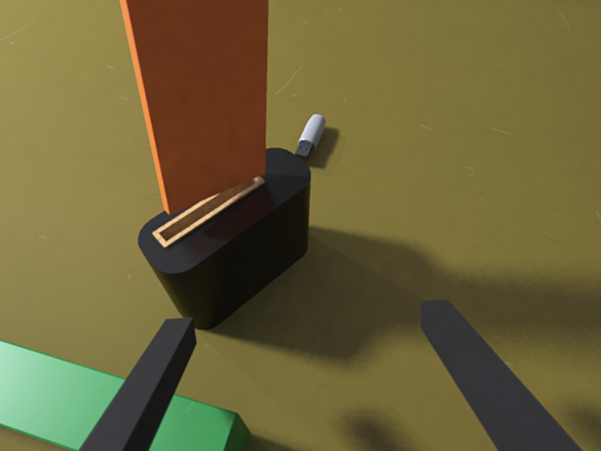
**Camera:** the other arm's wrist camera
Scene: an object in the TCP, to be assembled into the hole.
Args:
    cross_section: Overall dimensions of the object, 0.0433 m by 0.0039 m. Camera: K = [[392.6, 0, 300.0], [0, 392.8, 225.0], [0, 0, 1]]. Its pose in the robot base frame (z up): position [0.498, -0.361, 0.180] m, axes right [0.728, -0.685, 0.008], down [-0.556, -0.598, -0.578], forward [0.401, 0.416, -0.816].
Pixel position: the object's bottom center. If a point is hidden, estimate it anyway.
(218, 190)

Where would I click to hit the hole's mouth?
(211, 205)

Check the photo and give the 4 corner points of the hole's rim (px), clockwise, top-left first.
(158, 233), (250, 173), (258, 180), (166, 241)

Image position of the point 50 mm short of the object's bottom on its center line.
(207, 61)

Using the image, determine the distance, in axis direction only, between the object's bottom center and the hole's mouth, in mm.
5 mm

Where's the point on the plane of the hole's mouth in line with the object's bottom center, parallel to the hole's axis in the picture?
(220, 199)

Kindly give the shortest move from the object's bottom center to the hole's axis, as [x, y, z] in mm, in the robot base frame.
[-4.5, -0.1, 0.0]

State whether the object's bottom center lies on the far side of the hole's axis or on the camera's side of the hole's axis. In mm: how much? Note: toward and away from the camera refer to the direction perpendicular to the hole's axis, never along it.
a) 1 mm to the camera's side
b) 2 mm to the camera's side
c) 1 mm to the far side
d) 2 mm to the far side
d

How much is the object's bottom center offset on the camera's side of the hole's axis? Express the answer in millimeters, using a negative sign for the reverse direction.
-2

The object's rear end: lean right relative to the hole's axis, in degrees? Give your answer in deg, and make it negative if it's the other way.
7.3

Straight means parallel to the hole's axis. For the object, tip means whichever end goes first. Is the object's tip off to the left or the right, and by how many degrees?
The left, 7.3°

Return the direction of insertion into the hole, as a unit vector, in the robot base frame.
[0.00, 0.00, -1.00]

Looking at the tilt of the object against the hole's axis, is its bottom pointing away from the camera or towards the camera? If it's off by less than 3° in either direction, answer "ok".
Towards

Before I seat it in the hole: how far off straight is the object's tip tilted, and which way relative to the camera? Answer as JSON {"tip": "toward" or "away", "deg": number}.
{"tip": "toward", "deg": 9.4}

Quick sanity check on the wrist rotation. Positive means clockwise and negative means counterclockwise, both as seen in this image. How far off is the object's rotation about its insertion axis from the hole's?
2.4°

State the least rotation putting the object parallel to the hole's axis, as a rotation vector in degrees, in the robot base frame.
[5, -11, 0]

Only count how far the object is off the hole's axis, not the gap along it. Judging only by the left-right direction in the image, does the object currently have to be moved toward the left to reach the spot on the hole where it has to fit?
Yes

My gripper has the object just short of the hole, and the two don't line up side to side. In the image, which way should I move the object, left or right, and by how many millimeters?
Left, 4 mm

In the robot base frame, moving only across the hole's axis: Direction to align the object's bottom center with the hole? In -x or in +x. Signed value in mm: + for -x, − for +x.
5
